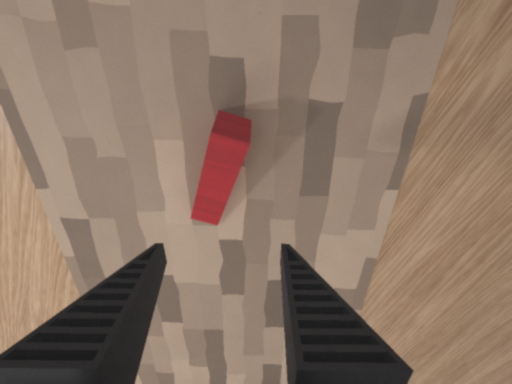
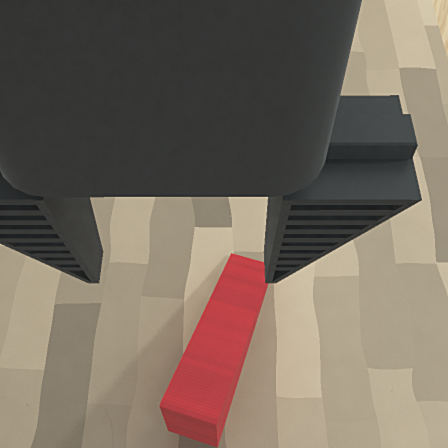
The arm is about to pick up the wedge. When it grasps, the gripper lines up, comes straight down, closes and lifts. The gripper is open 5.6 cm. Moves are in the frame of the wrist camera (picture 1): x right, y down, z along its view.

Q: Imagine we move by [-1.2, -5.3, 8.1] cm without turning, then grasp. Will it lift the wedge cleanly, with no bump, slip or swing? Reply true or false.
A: true

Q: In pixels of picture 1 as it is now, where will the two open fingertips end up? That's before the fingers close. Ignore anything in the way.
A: [181, 160] and [256, 161]

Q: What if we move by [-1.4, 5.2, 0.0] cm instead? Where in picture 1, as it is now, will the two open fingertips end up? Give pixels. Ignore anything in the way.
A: [135, 358] and [251, 359]

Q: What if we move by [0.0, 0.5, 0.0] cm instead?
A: [165, 263] and [280, 264]

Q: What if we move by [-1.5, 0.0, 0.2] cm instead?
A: [136, 251] and [250, 252]

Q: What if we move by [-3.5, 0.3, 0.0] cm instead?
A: [92, 259] and [207, 260]
